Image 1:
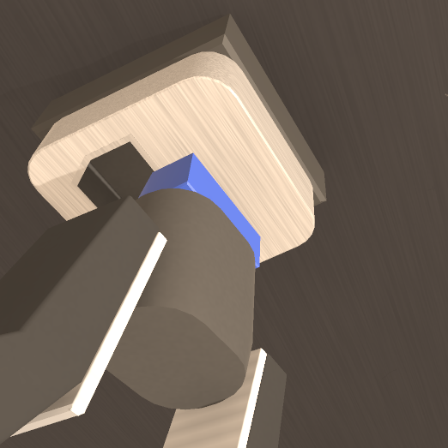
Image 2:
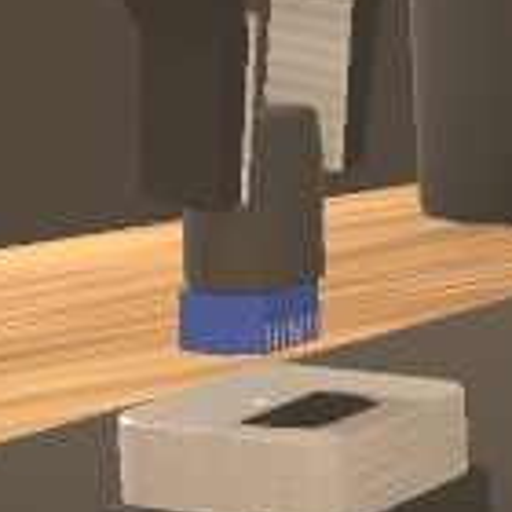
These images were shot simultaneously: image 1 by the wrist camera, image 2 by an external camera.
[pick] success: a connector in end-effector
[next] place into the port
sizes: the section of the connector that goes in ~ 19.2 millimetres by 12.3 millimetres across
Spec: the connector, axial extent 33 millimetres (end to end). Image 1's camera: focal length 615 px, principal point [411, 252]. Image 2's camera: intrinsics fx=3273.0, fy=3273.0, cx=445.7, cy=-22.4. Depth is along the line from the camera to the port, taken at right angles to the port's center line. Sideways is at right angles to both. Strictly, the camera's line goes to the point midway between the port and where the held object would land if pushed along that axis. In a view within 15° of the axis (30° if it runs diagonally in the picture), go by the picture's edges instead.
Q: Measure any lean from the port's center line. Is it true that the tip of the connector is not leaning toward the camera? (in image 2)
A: No

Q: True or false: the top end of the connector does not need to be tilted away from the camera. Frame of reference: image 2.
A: True
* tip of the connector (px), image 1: [196, 211]
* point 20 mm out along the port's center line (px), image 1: [108, 271]
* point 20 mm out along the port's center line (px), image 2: [307, 267]
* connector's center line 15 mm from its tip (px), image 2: [254, 237]
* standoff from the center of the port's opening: 8 mm

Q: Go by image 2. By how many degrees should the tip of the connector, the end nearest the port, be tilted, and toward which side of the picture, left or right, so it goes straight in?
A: 2° to the right

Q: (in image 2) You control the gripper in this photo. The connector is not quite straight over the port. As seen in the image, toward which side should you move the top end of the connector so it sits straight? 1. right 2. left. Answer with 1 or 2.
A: 2
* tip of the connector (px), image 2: [256, 343]

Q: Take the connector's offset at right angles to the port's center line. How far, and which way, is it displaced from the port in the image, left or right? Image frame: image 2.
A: 8 mm left

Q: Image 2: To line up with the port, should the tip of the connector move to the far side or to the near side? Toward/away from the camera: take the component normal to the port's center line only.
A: near side

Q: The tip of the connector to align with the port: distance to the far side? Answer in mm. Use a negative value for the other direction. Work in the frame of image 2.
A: -9
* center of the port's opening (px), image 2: [315, 411]
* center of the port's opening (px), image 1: [135, 201]
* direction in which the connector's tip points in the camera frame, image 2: [0.02, 1.00, 0.07]
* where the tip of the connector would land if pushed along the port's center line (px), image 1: [202, 187]

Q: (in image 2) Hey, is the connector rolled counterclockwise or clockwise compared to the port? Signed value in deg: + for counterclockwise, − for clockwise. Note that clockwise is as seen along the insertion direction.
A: +1
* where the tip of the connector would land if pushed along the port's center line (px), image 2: [259, 398]

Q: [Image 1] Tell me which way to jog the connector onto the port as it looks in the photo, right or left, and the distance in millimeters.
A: Left, 10 millimeters
